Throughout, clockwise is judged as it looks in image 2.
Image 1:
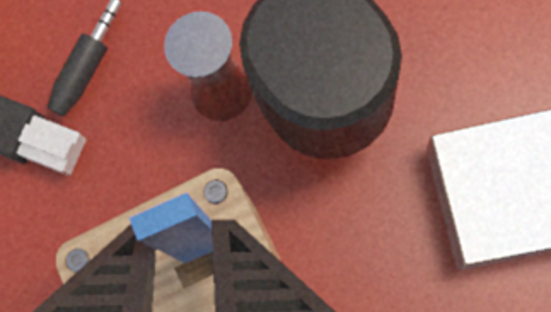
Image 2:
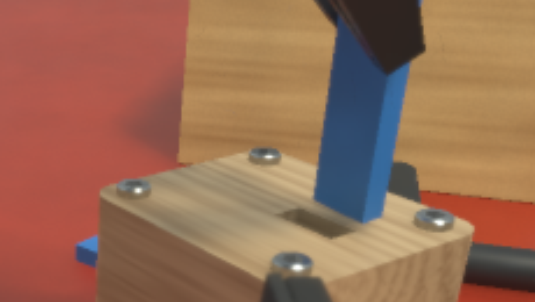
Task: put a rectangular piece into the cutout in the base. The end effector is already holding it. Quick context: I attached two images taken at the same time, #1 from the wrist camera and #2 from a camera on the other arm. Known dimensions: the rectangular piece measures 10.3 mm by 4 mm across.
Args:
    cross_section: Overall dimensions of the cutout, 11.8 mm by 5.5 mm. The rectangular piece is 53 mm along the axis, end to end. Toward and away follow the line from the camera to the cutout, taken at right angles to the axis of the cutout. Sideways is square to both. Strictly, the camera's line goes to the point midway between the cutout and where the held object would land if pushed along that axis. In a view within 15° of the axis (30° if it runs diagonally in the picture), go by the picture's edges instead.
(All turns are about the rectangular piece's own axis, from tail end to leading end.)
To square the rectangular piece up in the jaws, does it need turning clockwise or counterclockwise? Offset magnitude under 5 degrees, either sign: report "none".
Clockwise
